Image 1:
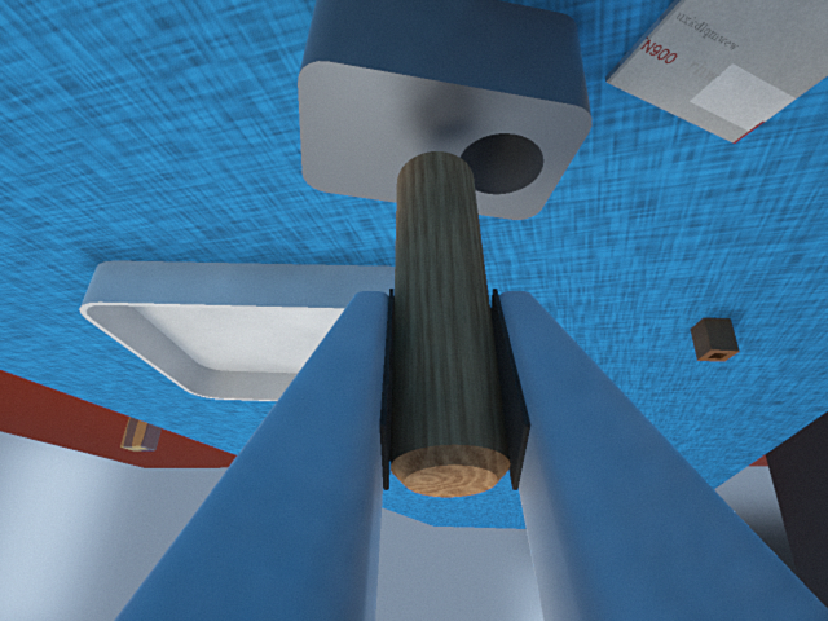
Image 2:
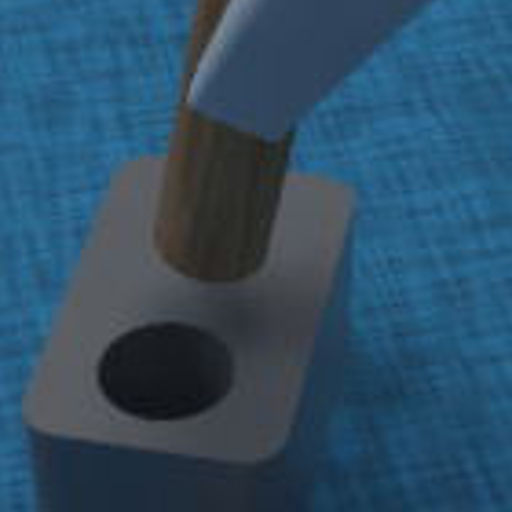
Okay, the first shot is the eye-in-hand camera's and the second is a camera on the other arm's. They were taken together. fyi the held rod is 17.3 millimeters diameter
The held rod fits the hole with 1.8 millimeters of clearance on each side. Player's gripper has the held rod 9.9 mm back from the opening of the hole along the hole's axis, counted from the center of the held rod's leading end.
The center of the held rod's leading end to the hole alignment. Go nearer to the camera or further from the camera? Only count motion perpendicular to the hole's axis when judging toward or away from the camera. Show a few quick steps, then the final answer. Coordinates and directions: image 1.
Image 1: tip at [435, 178], hole at [500, 166]
Image 2: tip at [208, 250], hole at [166, 370]
Let g be the gap along the axis, d the offset away from image 1's camera, and s the offset to the right in image 1
s ≈ -15.3 mm
In image 1 it looks 1.5 mm out along the axis: 0.73 g + 0.68 d + 0.06 s = 1.5
In image 2 it looks 7.5 mm across the axis (right is positive): -1.0 d - 0.03 s = 7.5
Solving: g = 9.9 mm, d = -7.0 mm
Final answer: Further
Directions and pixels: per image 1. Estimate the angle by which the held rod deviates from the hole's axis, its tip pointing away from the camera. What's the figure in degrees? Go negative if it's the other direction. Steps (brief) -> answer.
If it were straight, the held rod would be seen about 48° from end-on
It's seen about 38° from end-on
Its tail end leans 48 - 38 = 10° nearer to the camera, so its tip points further from the camera
Final answer: 10
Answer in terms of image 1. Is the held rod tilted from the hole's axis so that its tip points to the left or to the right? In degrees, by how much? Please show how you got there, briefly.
Tip at [435, 178]
50 mm back along its center line: [444, 368]
If it were straight, that would be at [426, 390]
The difference has a component of 21.2 px to the right
At about 5.76 px/mm, that's 21.2 / 5.76 = 3.7 mm
Its tail end leans asin(3.7 / 50) = 4° that way, so its tip points to the left
Final answer: 4° left
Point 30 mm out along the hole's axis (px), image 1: [504, 270]
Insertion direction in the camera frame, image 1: [0.05, -0.89, 0.46]
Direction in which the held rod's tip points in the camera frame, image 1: [-0.01, -0.79, 0.61]
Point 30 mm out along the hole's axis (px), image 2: [156, 218]
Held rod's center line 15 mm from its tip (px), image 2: [223, 179]
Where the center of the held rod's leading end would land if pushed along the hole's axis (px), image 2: [210, 298]
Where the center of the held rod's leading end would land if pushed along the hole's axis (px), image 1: [436, 146]
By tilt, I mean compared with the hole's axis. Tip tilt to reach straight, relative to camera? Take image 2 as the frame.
4° toward the camera.
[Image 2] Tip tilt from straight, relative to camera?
4° away from the camera.
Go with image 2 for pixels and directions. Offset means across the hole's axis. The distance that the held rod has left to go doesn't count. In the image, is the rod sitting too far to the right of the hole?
Yes
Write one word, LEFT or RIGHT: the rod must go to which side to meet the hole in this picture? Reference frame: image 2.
LEFT
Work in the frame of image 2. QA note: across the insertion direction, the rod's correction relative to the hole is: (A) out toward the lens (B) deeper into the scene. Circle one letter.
A
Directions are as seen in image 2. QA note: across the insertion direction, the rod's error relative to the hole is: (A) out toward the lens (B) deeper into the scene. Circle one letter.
B
